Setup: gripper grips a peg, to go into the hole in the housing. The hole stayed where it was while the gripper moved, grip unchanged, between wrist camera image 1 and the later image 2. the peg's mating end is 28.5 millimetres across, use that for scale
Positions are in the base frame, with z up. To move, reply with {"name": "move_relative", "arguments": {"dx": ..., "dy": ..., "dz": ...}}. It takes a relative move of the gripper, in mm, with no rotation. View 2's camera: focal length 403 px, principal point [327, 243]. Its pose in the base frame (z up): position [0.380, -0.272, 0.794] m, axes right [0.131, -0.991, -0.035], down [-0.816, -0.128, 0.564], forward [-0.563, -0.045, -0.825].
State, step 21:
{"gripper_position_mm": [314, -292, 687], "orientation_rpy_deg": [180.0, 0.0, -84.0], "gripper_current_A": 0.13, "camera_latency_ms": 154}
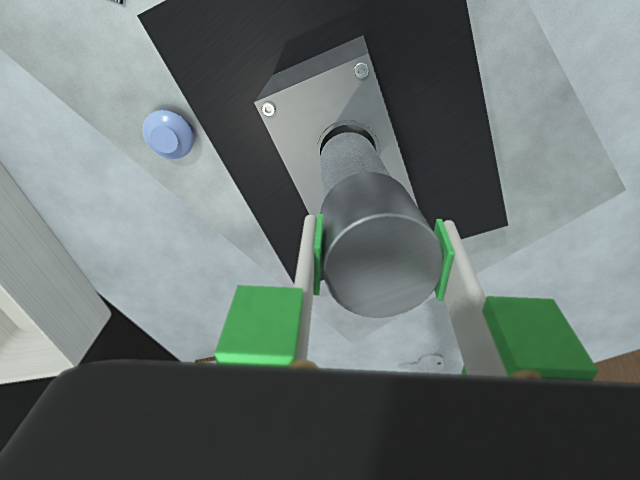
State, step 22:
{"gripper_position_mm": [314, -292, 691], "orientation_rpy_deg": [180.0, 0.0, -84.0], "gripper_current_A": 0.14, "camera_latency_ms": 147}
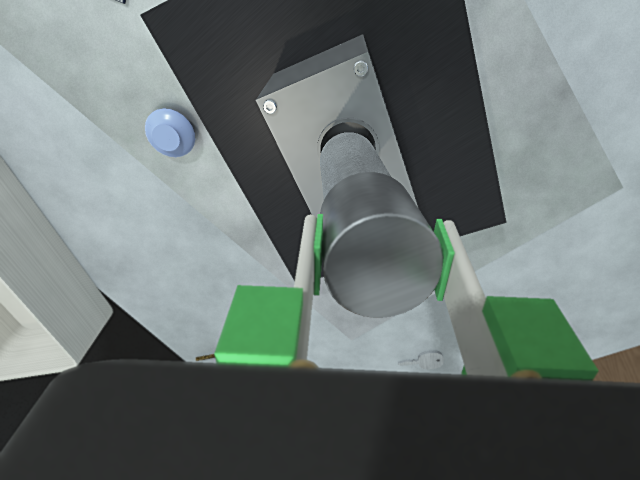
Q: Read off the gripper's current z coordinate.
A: 691 mm
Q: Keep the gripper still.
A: {"name": "move_relative", "arguments": {"dx": 0, "dy": 0, "dz": 0}}
